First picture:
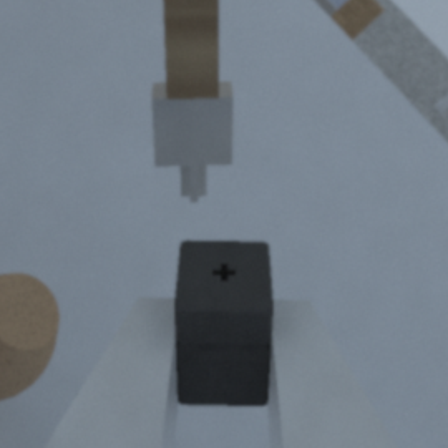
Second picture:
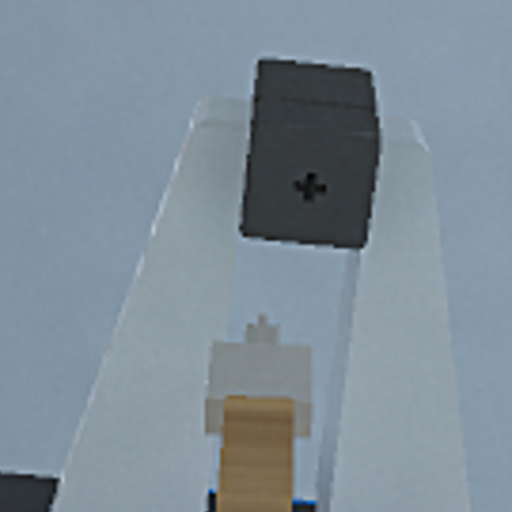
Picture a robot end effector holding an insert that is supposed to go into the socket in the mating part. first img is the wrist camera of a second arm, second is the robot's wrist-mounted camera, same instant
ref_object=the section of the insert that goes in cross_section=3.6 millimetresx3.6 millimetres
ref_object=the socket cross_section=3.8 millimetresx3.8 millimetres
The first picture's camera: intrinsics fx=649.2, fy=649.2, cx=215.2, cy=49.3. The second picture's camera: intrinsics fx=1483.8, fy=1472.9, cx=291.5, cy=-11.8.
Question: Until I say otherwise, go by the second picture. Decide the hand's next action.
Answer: Twist the insert 4° clockwise, as seen from its tail end. Move the insert 0.50 cm to the right and 0.66 cm toward the viewer. Then guide it straight in.
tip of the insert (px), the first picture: [193, 194]
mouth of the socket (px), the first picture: [224, 272]
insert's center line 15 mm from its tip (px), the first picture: [192, 101]
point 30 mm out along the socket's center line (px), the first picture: [226, 116]
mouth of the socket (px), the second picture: [310, 187]
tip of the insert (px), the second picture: [262, 329]
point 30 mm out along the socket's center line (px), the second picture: [312, 313]
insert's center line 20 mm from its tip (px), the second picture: [257, 438]
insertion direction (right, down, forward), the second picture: [0.00, -0.29, 0.96]
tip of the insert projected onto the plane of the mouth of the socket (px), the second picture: [266, 237]
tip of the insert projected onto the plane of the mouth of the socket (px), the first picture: [195, 306]
